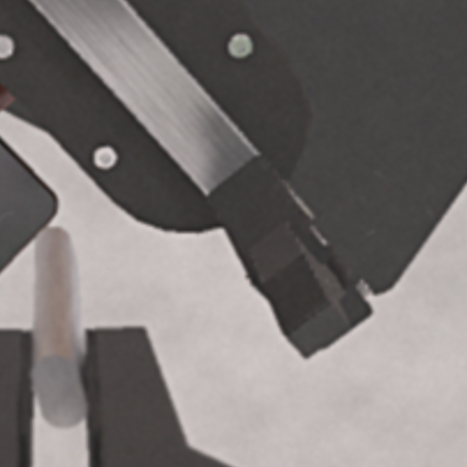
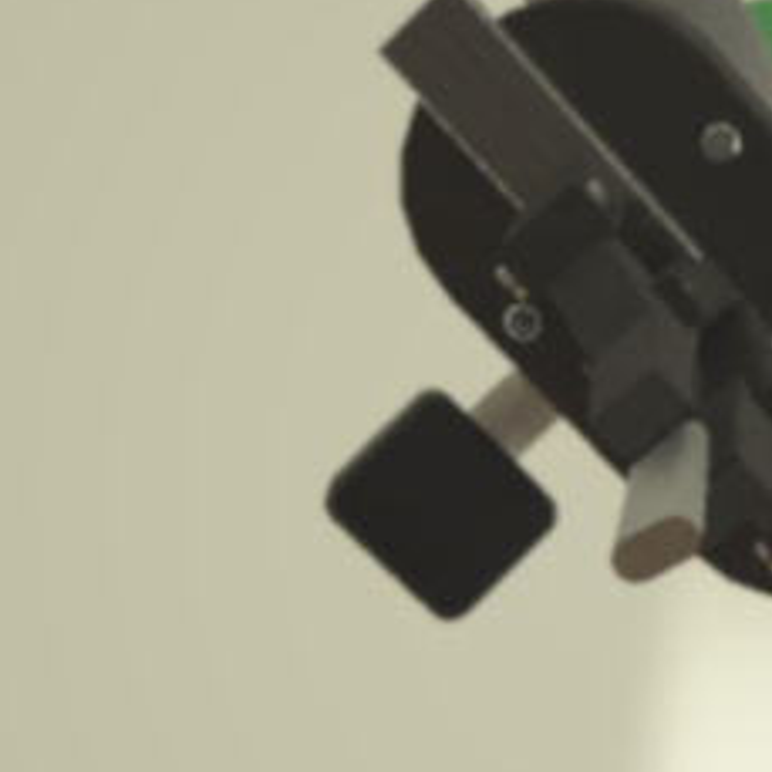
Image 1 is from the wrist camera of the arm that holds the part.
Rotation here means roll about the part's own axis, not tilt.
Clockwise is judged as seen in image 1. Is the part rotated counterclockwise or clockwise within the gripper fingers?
counterclockwise
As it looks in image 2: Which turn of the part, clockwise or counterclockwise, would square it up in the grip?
counterclockwise
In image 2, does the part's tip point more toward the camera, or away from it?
toward
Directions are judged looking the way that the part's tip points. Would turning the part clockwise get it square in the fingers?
yes
